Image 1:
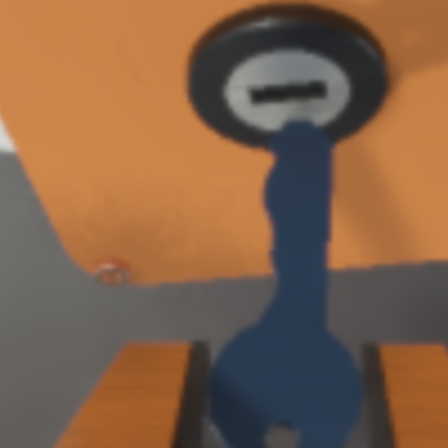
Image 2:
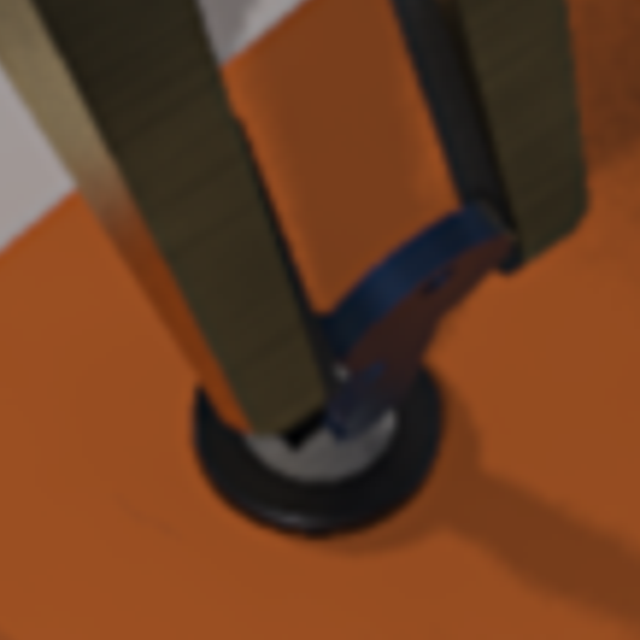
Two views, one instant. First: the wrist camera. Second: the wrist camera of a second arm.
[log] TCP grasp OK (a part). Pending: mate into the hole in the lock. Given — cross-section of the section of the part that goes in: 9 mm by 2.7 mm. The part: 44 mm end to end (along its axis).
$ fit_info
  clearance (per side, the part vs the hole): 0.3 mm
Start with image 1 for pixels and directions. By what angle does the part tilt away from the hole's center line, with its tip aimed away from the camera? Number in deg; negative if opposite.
-13
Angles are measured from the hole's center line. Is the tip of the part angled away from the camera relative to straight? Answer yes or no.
no
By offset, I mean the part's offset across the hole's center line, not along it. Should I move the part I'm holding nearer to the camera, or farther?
I should move it nearer.
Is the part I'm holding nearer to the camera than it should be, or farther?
It's farther than it should be.
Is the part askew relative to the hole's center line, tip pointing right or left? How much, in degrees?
Right, 4°
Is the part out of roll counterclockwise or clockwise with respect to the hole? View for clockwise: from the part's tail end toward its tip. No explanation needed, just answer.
Clockwise
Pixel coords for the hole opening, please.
(287, 92)
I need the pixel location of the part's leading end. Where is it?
(299, 123)
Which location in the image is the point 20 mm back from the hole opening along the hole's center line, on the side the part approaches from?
(290, 229)
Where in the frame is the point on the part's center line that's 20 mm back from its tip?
(291, 275)
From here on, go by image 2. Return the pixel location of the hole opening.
(317, 413)
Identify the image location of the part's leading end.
(354, 423)
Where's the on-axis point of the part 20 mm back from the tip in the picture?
(387, 350)
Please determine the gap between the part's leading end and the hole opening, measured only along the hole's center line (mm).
2 mm
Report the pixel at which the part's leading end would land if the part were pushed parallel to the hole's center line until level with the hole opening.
(353, 432)
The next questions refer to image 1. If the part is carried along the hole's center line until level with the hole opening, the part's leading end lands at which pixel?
(299, 112)
